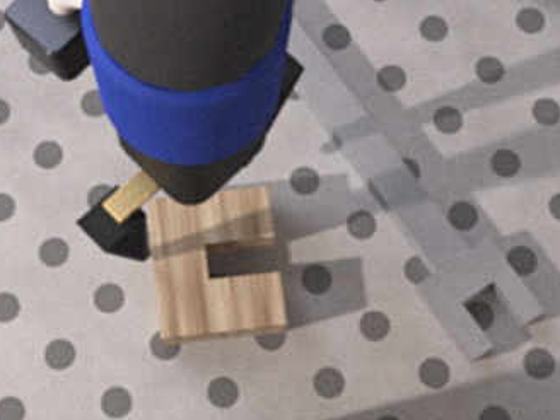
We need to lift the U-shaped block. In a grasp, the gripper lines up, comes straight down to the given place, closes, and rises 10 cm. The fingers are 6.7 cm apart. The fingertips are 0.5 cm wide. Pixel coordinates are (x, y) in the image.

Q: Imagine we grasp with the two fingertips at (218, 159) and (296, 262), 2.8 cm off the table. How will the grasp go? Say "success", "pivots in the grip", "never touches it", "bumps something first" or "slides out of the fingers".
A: never touches it
